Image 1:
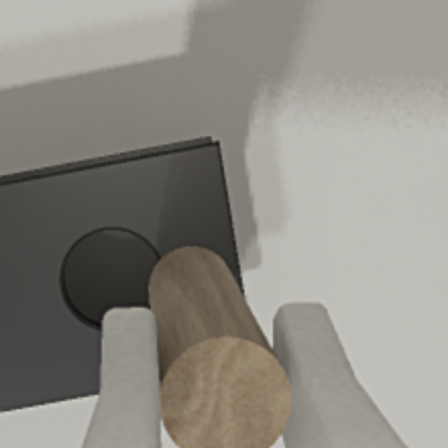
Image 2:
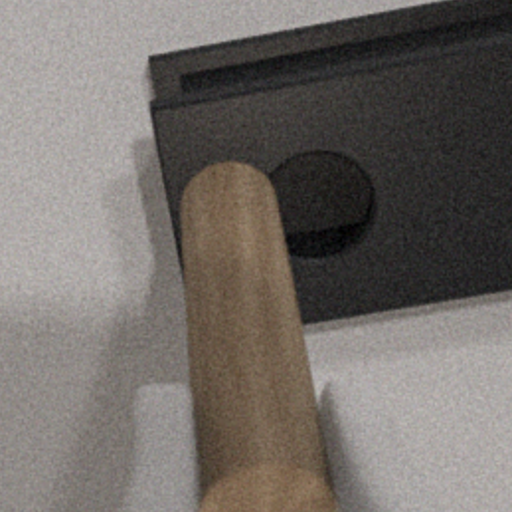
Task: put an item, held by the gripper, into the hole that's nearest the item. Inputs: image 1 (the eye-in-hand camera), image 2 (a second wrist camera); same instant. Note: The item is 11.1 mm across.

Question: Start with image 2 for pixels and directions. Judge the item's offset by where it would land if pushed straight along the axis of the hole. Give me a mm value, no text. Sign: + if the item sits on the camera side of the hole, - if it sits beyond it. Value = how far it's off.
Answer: 3

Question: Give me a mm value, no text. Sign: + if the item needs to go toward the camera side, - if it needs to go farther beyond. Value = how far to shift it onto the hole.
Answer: -3

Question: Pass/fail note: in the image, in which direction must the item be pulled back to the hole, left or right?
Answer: Right

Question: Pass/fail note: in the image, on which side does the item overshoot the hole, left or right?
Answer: Left
